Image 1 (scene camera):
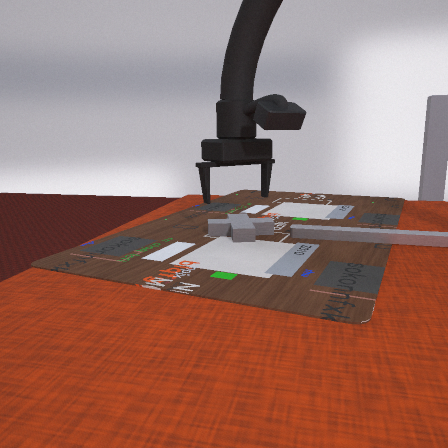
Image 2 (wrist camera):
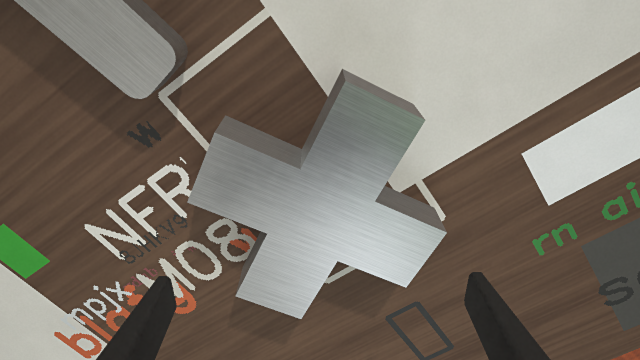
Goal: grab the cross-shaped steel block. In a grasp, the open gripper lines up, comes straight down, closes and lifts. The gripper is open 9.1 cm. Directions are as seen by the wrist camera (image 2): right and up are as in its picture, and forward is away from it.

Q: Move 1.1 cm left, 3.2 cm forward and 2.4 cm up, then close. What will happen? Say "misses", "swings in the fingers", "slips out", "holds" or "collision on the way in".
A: collision on the way in

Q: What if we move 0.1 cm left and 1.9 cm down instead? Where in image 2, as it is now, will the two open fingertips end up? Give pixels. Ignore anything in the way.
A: (171, 352) and (464, 348)

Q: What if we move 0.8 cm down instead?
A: (173, 317) and (466, 313)
